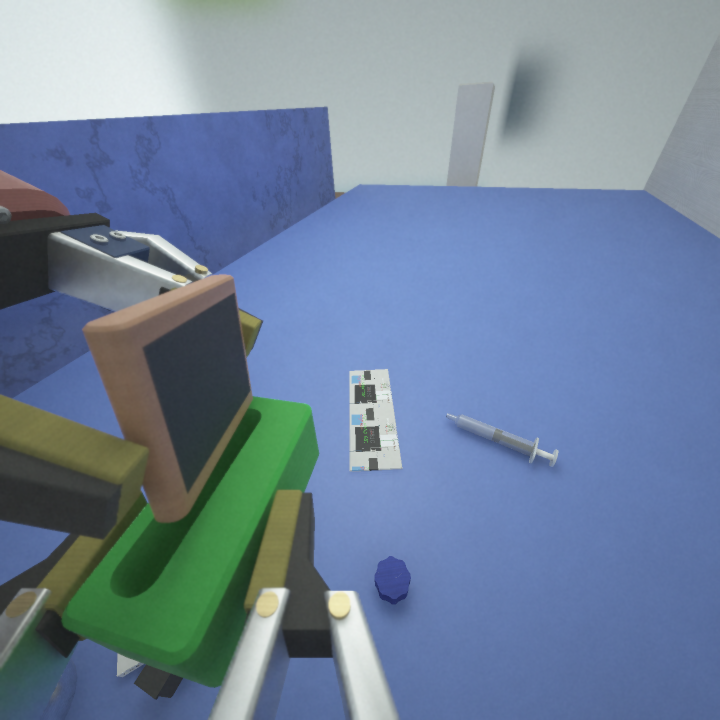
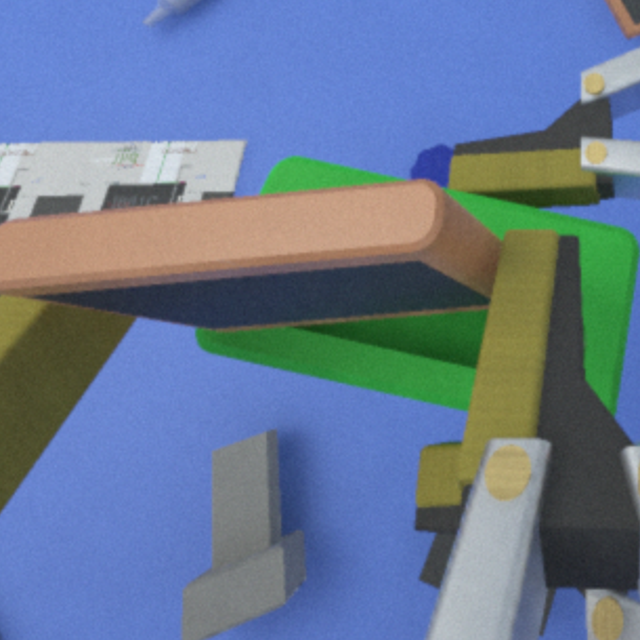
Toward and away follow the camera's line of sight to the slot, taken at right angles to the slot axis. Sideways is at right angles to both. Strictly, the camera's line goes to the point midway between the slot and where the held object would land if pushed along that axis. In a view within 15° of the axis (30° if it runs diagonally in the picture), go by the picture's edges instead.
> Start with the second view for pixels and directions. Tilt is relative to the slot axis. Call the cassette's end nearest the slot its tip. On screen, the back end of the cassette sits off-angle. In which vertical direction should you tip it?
Down
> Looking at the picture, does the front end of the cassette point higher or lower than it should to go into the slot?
lower
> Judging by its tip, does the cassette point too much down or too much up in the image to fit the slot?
down
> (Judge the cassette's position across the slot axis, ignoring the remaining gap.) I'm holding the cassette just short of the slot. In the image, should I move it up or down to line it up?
down
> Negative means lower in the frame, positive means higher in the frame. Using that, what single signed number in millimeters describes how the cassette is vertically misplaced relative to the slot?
+2.6 mm
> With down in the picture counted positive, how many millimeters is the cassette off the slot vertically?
-2.6 mm
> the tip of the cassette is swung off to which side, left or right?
right
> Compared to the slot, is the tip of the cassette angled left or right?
Right.
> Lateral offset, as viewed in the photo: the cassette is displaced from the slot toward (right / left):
Left
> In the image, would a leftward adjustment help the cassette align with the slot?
No
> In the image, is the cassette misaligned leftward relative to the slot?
Yes
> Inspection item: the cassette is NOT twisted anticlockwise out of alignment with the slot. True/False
False
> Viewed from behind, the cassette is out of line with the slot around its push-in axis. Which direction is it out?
Counterclockwise
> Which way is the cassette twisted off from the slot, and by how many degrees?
Counterclockwise, 14°
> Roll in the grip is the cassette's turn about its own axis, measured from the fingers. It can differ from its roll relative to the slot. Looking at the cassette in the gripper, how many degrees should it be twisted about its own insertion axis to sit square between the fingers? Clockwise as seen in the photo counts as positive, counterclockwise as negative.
5°
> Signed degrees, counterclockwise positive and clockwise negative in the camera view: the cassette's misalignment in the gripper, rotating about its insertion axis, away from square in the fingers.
5°
